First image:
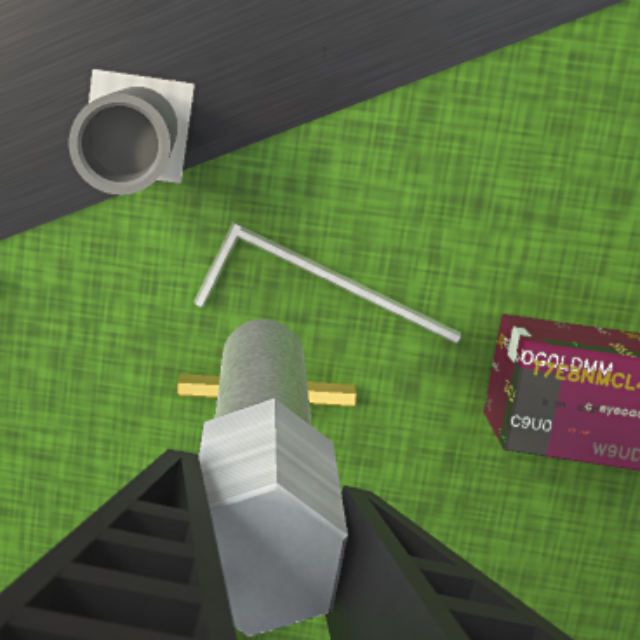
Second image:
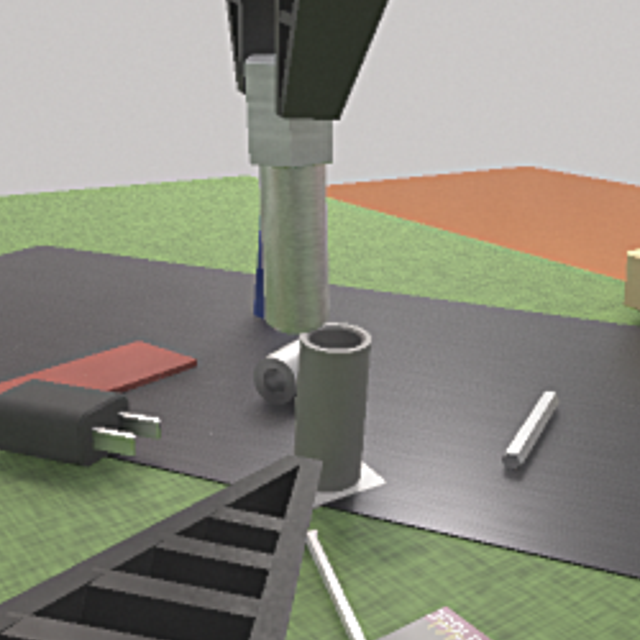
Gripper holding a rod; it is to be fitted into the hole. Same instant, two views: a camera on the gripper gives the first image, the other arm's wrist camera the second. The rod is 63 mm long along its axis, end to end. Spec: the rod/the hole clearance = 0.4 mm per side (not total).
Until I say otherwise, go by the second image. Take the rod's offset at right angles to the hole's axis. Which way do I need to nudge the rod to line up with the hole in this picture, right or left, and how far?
Right, 10 mm
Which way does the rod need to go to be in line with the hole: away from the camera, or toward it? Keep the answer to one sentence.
It needs to go away from the camera.
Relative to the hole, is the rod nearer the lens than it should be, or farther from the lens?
Nearer
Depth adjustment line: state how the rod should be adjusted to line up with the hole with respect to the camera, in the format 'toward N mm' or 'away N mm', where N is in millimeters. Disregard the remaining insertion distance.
away 46 mm
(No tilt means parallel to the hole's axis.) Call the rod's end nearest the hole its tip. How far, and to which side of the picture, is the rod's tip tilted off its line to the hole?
5° to the right
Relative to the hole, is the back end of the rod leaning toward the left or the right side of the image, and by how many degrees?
Toward the left side, 5 degrees
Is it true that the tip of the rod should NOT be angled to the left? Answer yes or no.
no
